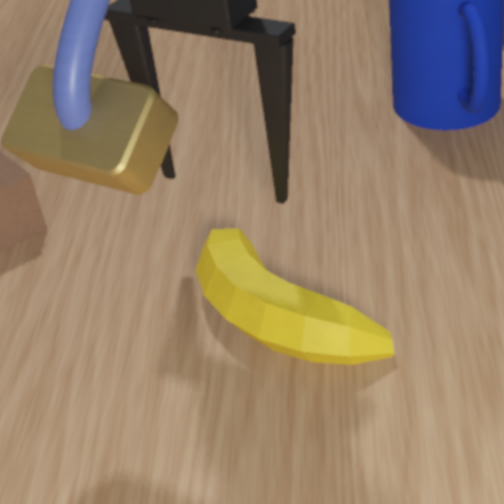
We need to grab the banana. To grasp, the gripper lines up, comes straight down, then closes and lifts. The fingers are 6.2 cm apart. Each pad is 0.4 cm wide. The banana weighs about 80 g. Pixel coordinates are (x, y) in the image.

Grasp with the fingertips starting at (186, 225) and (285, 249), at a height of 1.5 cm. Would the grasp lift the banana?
No
